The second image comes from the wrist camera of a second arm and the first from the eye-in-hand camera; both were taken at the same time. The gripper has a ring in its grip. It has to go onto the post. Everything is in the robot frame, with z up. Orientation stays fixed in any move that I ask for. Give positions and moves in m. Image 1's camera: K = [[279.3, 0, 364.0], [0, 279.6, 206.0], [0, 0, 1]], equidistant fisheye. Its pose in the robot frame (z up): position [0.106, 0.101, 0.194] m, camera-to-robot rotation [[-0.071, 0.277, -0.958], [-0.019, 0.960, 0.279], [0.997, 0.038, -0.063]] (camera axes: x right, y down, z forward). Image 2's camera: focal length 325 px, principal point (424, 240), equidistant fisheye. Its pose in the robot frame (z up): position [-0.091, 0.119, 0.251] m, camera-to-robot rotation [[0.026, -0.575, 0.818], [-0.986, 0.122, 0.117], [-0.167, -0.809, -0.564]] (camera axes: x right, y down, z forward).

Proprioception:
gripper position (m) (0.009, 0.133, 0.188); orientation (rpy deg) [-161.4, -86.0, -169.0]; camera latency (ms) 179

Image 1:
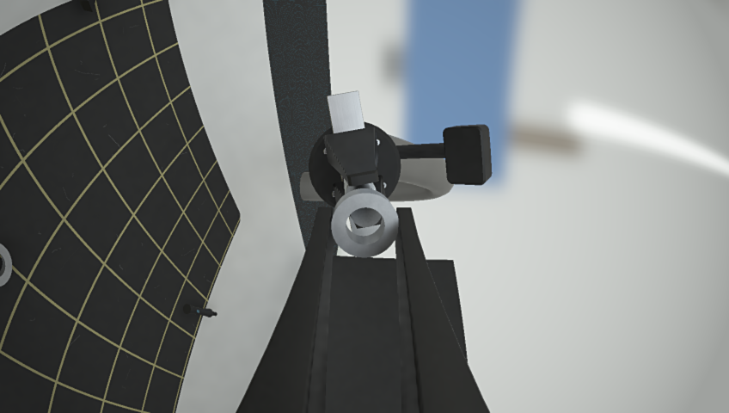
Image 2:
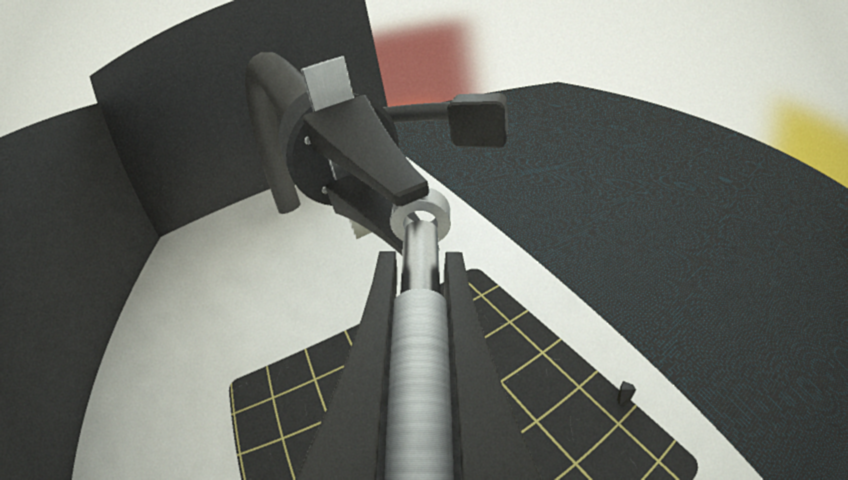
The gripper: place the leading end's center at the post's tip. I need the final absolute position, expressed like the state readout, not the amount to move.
(0.003, 0.133, 0.189)

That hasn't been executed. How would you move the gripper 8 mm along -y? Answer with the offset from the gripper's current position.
(0.000, -0.008, 0.000)
